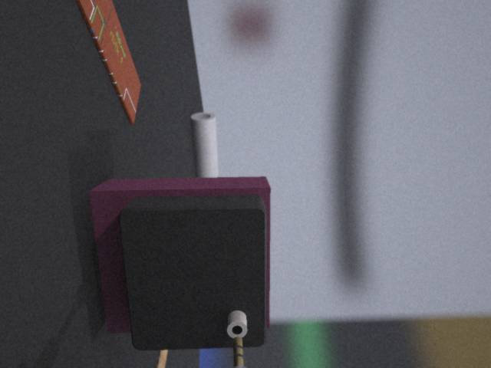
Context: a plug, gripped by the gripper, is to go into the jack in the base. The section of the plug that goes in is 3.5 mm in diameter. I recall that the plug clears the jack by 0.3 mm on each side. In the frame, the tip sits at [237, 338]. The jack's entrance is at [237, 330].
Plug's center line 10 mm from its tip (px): [238, 362]
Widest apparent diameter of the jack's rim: 11 px
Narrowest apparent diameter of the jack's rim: 9 px
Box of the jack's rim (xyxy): [231, 325, 242, 334]
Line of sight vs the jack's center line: 38.2°
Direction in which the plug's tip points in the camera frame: [-0.05, -0.44, 0.90]
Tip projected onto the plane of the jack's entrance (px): [237, 334]
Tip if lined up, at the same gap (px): [237, 334]
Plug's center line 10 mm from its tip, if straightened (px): [237, 358]

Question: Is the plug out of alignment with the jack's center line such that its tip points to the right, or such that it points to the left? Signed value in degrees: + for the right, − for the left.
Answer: -1.3

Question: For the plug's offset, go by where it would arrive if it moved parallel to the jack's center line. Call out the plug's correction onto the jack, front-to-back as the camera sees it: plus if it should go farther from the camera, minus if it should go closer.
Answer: -2.0 mm

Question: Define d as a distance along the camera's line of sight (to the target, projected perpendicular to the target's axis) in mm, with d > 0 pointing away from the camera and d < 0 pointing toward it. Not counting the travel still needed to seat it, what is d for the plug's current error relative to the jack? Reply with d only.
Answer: 2.0

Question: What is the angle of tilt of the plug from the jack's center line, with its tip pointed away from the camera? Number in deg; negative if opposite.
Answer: -12.2

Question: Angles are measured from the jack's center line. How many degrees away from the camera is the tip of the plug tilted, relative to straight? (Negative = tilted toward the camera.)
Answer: -12.2°
